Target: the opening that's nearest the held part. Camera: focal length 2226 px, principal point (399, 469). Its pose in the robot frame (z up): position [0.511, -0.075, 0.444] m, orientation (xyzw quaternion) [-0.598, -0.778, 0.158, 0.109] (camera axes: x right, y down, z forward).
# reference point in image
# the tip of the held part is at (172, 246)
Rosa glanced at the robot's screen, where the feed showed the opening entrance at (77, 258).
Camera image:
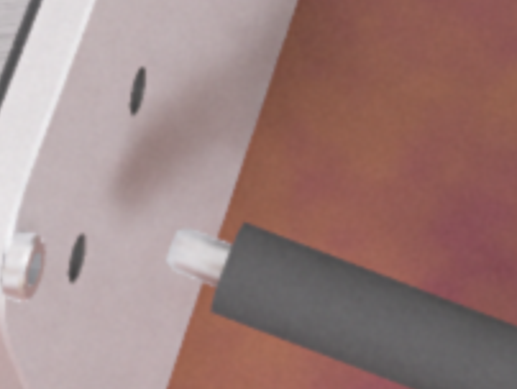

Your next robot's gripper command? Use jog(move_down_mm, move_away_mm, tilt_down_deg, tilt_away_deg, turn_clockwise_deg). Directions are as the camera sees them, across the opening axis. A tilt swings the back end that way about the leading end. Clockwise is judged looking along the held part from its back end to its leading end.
jog(3.5, 3.4, -8, -7, 0)

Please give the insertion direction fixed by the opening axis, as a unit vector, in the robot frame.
[0.00, -1.00, 0.00]

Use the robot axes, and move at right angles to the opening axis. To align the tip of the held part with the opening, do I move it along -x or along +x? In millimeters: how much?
1.7 mm +x

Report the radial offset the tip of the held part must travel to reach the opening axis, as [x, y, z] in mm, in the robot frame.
[1.7, 0.0, -4.5]

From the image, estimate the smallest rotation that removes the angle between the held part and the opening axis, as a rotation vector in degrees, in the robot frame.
[9, 0, 4]

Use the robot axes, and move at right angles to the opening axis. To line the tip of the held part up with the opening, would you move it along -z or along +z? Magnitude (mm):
4.5 mm -z
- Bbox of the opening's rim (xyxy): [69, 235, 85, 281]
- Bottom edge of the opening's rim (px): (72, 281)
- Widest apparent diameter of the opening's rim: 48 px
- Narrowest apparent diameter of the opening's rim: 13 px
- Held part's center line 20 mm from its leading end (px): (357, 316)
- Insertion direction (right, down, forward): [-0.97, -0.23, 0.11]
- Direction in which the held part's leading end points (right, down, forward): [-0.93, -0.36, -0.01]
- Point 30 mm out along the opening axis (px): (356, 324)
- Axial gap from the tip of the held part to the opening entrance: 10.4 mm
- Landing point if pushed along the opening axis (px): (75, 223)
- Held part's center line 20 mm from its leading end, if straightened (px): (363, 290)
